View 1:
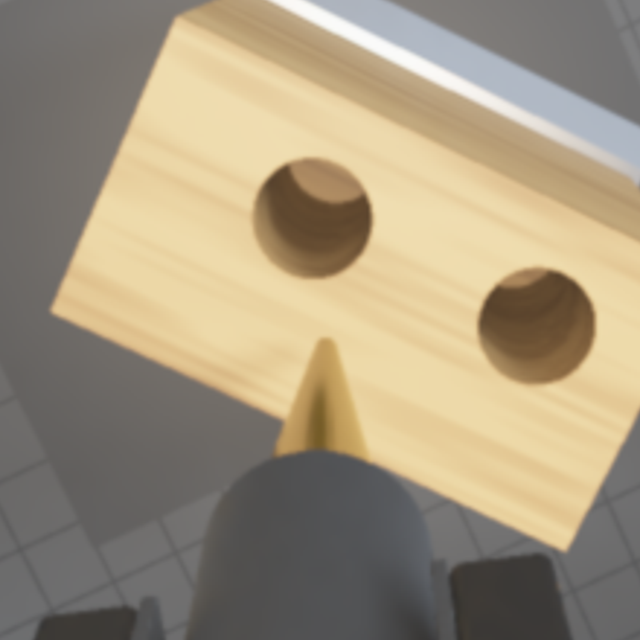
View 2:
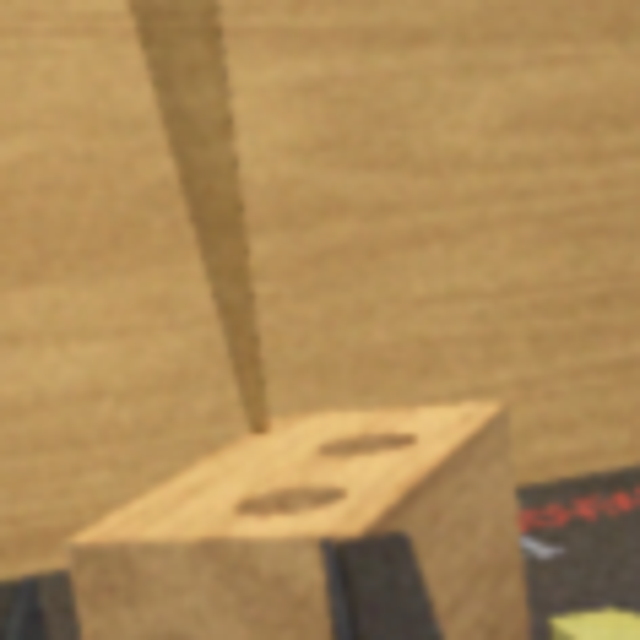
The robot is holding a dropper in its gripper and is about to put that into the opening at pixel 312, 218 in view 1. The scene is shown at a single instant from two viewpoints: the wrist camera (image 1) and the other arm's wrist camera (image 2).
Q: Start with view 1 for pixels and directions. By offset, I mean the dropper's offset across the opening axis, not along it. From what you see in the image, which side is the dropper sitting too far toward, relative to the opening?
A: The right
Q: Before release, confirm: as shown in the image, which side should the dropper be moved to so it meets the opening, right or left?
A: Left
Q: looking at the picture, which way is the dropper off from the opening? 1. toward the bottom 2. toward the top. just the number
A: 1
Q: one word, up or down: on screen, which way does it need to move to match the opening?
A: up
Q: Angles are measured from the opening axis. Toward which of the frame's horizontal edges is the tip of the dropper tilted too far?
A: Toward the top edge
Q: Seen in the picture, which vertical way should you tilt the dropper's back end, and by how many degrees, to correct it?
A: Up, 3°
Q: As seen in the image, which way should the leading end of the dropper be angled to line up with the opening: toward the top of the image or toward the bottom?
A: bottom
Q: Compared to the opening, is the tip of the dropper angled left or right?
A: Left.
